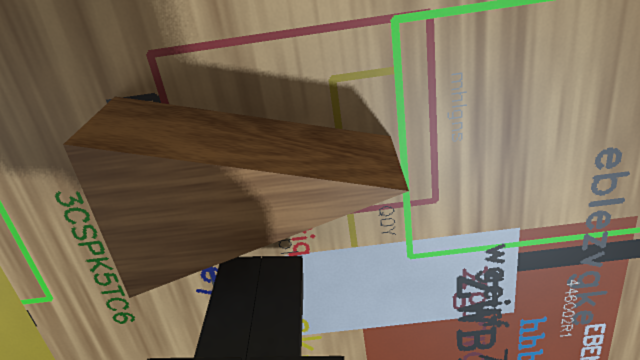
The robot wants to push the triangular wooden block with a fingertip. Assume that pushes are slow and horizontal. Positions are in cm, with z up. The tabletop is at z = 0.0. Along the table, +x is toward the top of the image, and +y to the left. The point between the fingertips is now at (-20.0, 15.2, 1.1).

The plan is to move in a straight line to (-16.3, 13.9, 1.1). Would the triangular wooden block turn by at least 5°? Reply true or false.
true
